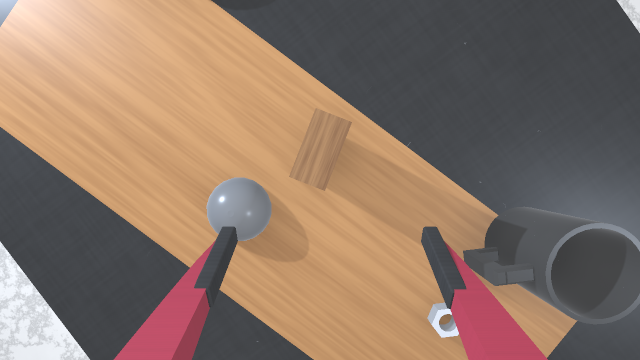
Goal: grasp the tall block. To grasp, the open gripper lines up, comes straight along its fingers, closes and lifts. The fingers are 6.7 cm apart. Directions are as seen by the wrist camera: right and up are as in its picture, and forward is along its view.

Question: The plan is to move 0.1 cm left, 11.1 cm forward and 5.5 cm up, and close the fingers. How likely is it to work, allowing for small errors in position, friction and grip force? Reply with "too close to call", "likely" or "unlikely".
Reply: likely

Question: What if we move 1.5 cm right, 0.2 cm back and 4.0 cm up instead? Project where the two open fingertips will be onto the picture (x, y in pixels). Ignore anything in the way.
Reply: (277, 123) and (465, 121)

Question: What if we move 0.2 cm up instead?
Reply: (237, 228) and (421, 228)

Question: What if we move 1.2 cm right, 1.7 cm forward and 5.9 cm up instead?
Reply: (275, 85) and (438, 83)

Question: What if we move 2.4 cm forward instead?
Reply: (250, 225) and (404, 225)

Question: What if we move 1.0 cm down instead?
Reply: (237, 260) and (421, 260)

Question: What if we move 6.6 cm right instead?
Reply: (416, 233) and (603, 234)

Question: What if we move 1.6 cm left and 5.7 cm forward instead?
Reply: (232, 216) and (358, 216)

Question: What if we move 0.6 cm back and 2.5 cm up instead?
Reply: (233, 166) and (426, 165)
